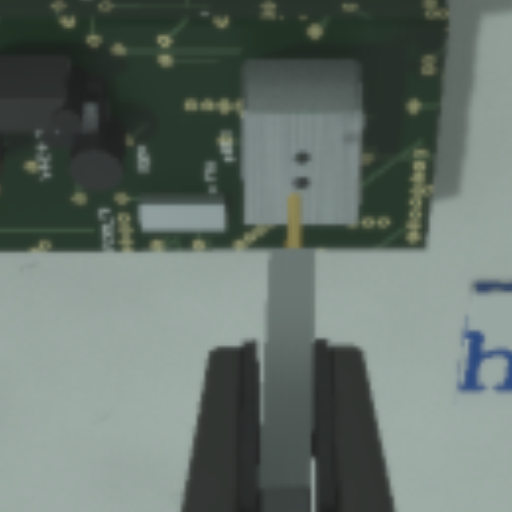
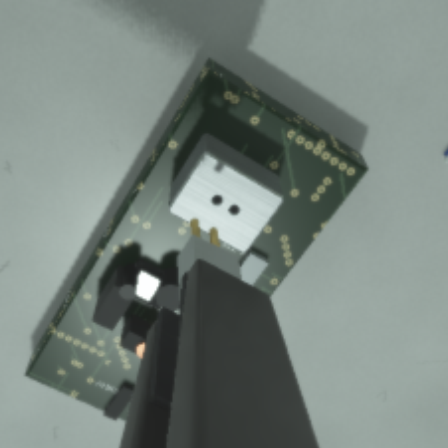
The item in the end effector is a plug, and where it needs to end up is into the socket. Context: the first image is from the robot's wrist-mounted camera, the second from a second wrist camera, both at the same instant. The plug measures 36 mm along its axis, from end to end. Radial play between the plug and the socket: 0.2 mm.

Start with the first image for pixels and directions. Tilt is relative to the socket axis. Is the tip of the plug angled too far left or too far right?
Too far right
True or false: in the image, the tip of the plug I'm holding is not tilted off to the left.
True
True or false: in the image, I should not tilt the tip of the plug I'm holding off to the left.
False
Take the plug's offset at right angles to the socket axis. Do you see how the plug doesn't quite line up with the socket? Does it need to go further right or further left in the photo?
It needs to go further right.
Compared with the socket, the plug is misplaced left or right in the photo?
Left
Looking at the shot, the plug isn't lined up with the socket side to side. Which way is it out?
Left
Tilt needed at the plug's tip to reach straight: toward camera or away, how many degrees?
Away, 6°
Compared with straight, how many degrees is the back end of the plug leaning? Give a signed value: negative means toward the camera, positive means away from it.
+6°
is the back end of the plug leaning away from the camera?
yes
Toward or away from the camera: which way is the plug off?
Toward the camera
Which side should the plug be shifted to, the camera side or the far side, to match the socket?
The far side, 3.8 mm.
